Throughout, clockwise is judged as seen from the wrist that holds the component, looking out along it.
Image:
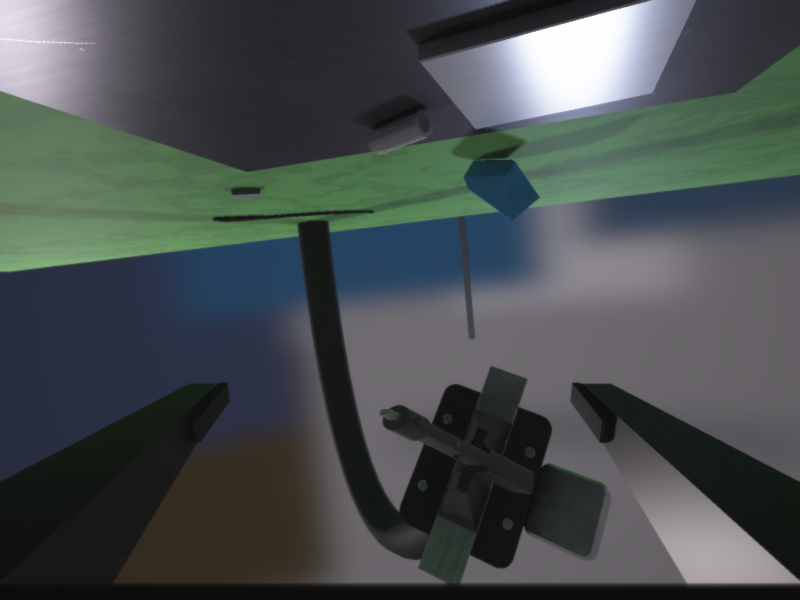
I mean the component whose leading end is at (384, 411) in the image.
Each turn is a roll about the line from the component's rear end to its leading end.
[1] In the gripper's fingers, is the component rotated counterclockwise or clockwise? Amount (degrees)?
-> Clockwise, 12.8 degrees
